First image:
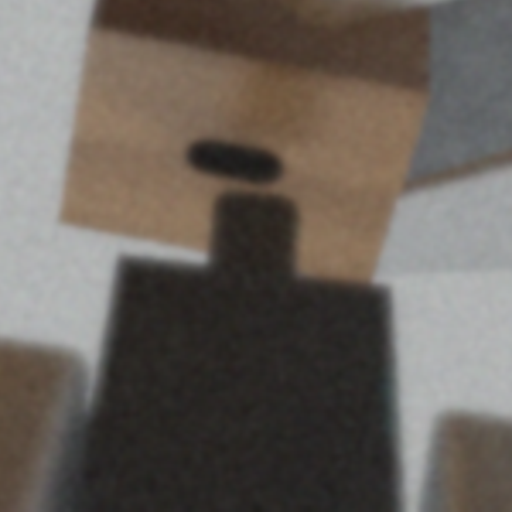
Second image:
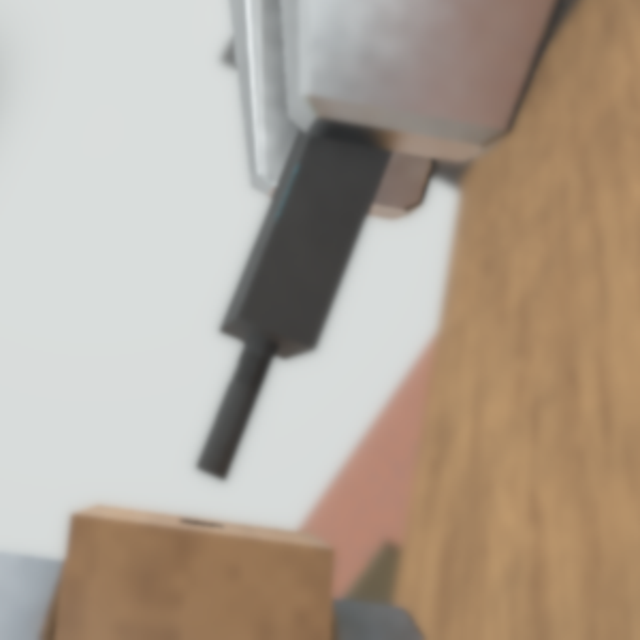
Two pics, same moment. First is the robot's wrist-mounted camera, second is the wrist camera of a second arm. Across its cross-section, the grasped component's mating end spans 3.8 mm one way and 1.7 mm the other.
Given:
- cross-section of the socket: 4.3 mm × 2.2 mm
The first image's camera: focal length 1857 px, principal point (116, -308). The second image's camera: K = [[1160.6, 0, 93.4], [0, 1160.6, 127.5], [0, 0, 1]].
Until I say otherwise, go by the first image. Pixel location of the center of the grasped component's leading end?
(256, 207)
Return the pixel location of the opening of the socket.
(234, 162)
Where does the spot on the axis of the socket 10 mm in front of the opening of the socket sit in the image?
(211, 348)
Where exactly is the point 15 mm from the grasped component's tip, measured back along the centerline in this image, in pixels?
(241, 438)
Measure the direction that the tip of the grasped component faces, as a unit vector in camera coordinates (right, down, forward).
[0.11, -0.28, 0.95]
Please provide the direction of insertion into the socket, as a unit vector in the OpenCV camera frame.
[0.14, -0.54, 0.83]
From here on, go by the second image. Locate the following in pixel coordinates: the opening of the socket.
(201, 523)
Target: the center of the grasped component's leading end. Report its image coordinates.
(209, 475)
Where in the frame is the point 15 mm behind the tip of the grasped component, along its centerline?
(309, 221)
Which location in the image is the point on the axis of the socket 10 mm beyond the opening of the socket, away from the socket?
(219, 337)
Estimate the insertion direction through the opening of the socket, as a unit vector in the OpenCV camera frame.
[-0.12, 0.96, -0.27]
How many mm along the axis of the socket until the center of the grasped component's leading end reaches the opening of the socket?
3 mm
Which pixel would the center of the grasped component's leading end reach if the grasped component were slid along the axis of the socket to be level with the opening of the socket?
(204, 524)
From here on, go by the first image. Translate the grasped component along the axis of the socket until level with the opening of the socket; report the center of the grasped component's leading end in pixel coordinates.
(260, 164)
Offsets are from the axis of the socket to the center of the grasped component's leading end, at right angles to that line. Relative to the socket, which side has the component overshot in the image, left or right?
Right
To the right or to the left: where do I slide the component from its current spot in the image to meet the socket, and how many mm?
To the left, 1 mm
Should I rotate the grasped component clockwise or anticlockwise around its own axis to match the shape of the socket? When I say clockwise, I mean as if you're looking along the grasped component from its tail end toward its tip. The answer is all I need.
clockwise
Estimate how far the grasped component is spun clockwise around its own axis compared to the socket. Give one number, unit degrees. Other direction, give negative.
-5.4
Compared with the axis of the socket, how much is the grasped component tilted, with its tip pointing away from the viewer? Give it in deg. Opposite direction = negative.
16.5
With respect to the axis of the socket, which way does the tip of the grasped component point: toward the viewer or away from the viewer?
away
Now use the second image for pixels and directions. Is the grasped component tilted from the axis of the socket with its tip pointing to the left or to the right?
left
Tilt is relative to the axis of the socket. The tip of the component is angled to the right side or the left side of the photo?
It is angled to the left side.
